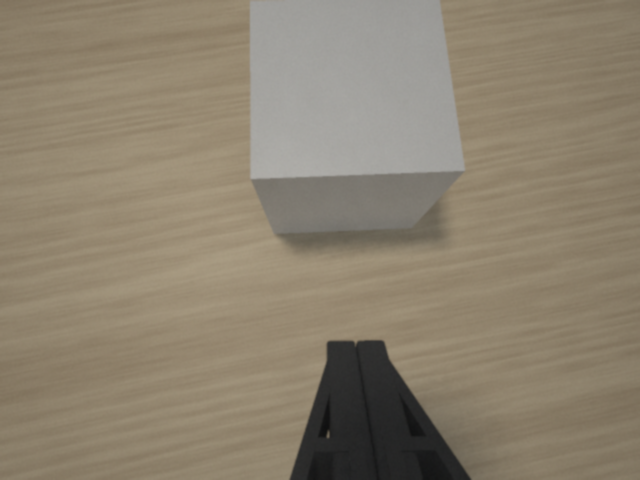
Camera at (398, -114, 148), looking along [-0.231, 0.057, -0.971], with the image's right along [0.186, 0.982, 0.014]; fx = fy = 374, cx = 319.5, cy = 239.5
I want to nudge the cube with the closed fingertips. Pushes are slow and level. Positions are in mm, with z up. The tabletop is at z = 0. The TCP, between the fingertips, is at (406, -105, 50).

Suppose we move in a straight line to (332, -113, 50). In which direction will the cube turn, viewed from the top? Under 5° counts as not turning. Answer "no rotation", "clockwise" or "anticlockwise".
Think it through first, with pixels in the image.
The push goes from (354, 356) to (276, 105).
In the image, it goes mostly up.
The center of mass is at (343, 133). Projected to the push's height, it's at (349, 94).
The push's line passes left of the center of mass.
Pushing up, left of the center of mass, turns it clockwise.
Answer: clockwise
